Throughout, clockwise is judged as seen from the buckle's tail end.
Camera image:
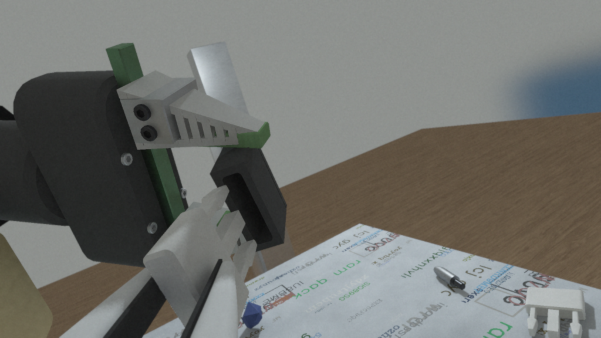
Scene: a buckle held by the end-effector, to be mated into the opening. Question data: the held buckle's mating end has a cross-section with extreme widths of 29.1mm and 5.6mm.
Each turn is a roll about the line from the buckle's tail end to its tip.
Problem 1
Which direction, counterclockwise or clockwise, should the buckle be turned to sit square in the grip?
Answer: clockwise
